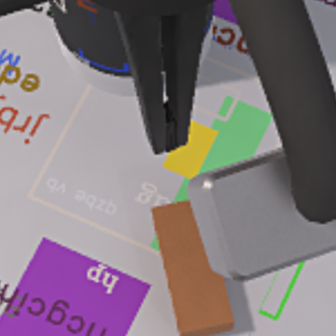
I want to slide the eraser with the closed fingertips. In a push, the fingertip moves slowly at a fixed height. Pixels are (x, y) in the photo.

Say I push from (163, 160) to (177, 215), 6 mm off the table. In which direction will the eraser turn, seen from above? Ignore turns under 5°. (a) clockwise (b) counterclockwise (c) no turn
c

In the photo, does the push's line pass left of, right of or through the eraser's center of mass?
Through it

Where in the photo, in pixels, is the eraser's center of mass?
(192, 268)
